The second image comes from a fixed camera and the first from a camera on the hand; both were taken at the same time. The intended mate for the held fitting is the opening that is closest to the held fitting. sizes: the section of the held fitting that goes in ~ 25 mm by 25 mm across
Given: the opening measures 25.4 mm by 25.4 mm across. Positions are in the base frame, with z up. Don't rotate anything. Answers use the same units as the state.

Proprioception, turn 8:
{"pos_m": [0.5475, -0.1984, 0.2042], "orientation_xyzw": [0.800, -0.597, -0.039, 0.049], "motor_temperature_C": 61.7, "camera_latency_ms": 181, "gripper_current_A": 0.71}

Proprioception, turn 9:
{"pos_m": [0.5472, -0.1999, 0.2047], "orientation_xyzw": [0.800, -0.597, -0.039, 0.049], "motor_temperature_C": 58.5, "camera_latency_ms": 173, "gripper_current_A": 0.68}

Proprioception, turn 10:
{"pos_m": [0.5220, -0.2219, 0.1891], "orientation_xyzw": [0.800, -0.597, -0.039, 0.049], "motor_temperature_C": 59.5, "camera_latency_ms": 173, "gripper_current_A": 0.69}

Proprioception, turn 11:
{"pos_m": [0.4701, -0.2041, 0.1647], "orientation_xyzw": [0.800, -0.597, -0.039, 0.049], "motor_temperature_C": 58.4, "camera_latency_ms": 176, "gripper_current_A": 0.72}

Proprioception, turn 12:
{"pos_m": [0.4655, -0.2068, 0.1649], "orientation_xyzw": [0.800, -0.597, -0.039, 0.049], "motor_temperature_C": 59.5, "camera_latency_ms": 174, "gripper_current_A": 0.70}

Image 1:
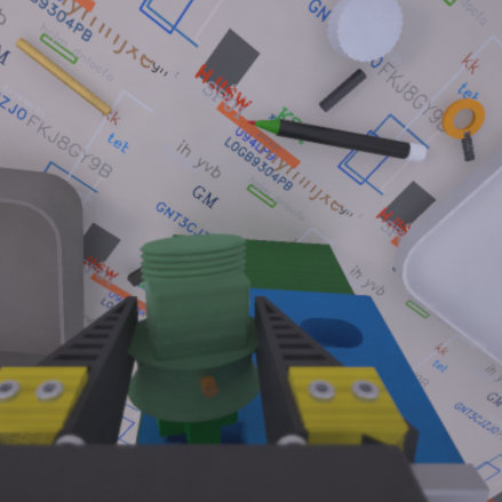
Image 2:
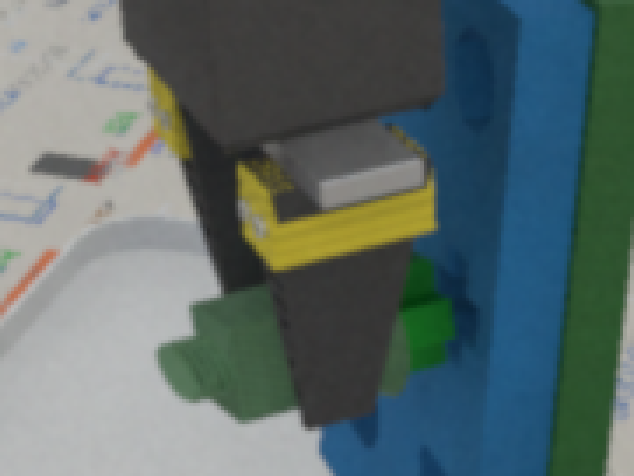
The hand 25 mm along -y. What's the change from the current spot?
[0.0000, -0.0250, 0.0000]
